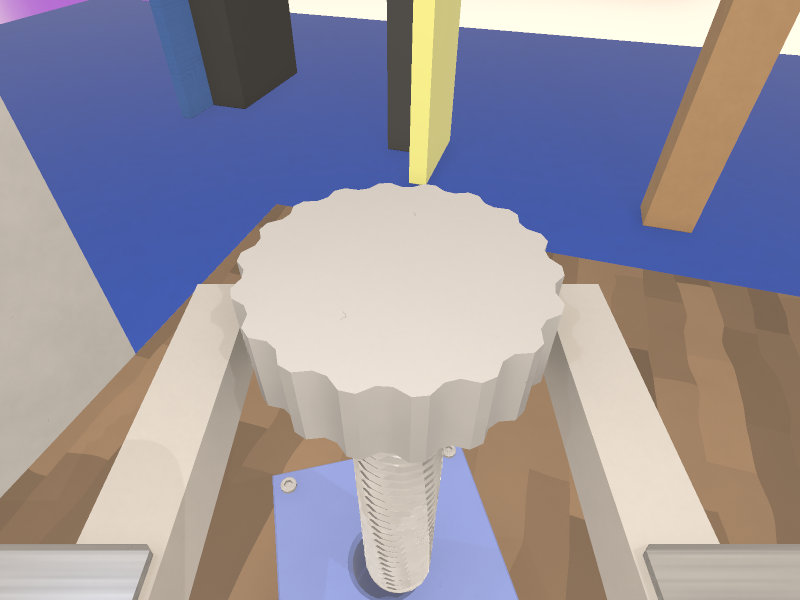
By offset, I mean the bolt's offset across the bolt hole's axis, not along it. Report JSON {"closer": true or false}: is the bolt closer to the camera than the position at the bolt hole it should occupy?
{"closer": true}

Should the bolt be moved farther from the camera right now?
Yes

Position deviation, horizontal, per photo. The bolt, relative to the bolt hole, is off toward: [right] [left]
Right

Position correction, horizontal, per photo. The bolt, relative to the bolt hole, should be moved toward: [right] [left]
Left

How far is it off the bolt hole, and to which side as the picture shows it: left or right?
4 mm to the right
